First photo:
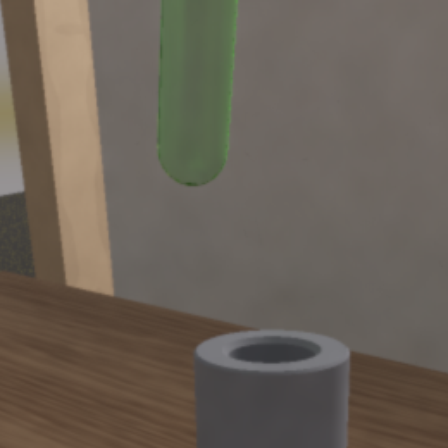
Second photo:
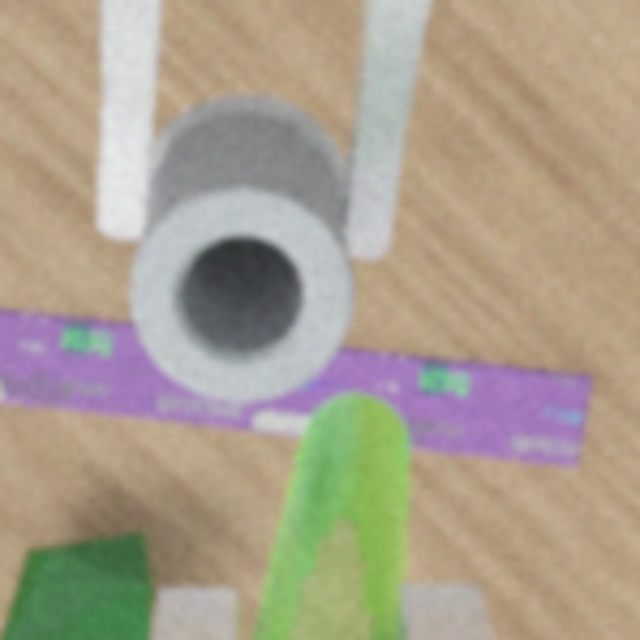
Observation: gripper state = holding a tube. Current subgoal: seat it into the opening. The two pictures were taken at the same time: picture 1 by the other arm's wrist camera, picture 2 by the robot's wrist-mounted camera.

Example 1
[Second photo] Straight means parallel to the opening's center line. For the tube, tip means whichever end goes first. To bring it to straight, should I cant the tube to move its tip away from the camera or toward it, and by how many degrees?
Tip toward the camera, 8°
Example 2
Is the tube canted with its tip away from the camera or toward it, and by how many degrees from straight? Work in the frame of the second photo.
Tip away from the camera, 8°
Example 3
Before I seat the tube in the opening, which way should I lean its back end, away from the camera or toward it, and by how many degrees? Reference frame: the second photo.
Away from the camera, by 8 degrees.
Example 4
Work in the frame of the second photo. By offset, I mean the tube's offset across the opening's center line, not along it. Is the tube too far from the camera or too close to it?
Too far from the camera, by 7.3 mm.
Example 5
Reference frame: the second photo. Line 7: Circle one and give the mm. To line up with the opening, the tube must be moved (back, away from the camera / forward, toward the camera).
Forward, toward the camera, 7.3 mm
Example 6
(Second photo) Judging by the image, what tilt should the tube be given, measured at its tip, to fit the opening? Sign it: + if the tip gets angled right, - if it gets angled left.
-4°
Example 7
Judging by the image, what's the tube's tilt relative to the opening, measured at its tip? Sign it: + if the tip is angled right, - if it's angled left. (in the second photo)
4°
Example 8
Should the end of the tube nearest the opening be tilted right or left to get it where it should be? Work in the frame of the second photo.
left
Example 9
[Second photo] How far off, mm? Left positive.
-9.8 mm
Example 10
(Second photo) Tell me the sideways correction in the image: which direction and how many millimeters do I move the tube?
Left, 9.8 mm
